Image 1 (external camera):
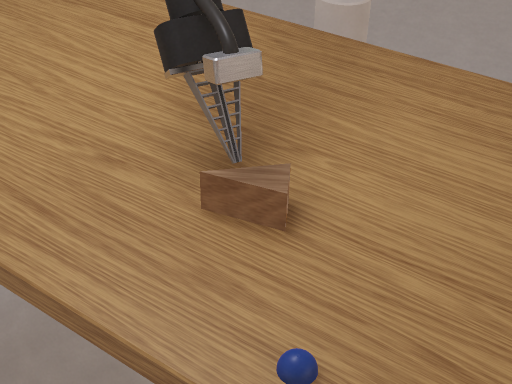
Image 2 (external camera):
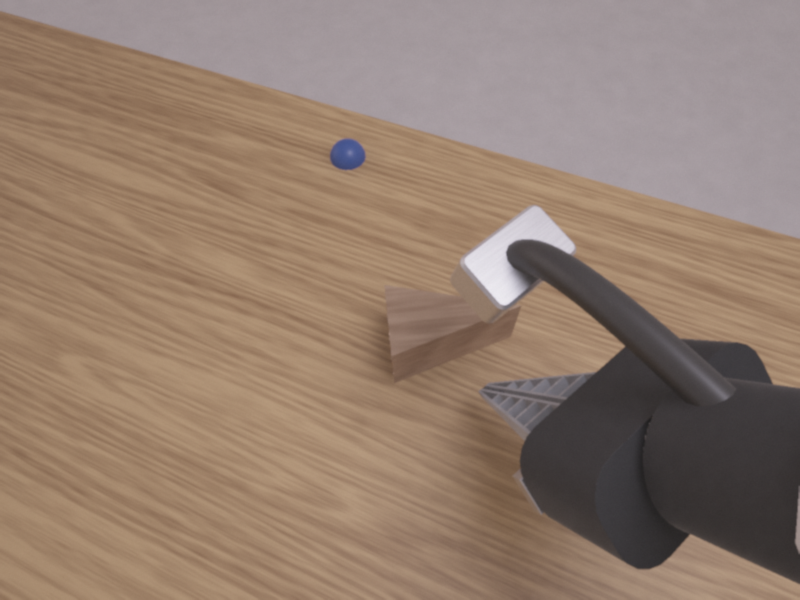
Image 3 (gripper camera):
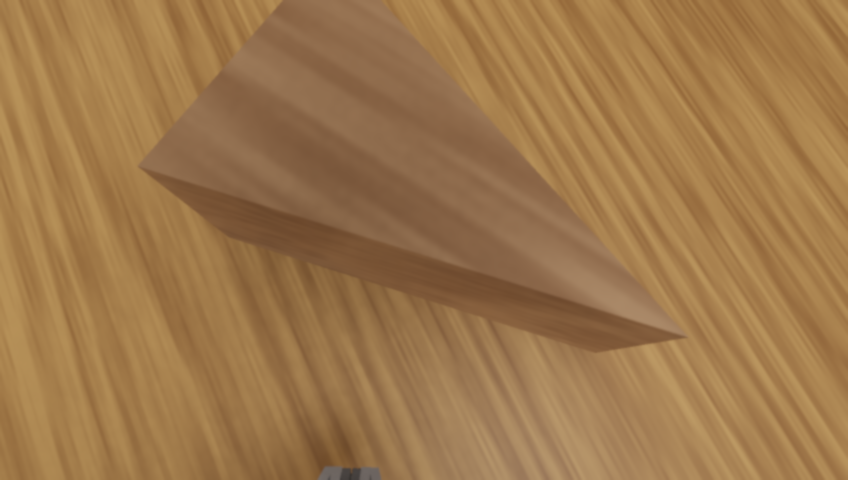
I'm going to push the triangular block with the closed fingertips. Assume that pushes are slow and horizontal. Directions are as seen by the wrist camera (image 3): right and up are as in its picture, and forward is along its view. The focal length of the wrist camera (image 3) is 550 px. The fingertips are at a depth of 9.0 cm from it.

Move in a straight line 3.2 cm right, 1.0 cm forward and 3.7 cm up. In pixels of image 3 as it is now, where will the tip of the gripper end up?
[535, 247]

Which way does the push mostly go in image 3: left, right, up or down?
up

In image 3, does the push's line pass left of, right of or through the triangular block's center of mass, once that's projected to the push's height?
Right of it

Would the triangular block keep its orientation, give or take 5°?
No

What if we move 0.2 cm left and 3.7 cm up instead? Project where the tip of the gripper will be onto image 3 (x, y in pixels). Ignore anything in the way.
[337, 249]

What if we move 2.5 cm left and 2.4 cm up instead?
[199, 328]
